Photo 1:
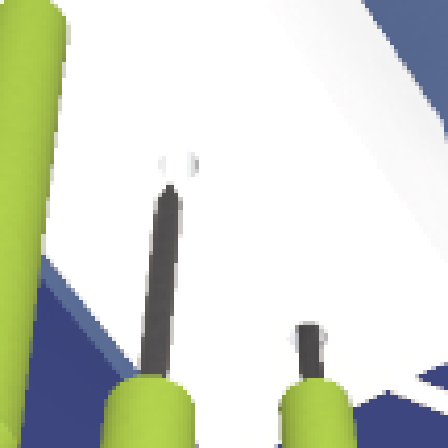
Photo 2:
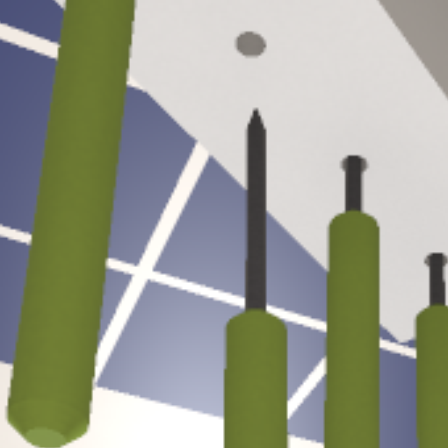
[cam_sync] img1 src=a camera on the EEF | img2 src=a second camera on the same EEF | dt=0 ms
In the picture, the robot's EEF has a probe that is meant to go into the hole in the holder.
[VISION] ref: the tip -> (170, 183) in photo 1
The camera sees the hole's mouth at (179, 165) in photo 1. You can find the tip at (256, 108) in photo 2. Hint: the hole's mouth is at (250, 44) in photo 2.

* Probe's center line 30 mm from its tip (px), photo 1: (149, 415)
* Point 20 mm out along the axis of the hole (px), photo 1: (178, 299)
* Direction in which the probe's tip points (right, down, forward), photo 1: [0.05, -0.44, 0.90]
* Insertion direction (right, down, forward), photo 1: [0.01, -0.43, 0.90]
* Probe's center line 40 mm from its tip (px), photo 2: (256, 417)
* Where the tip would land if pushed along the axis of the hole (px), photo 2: (258, 62)
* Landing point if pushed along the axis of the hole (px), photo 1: (170, 141)
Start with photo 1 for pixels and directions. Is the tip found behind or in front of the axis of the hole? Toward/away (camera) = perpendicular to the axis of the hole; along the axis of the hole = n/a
In front
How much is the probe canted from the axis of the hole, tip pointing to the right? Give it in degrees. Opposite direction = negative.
+2
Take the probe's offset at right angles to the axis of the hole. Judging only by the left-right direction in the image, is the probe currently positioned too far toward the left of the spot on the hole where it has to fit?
Yes
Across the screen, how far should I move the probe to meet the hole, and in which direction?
1 mm to the right
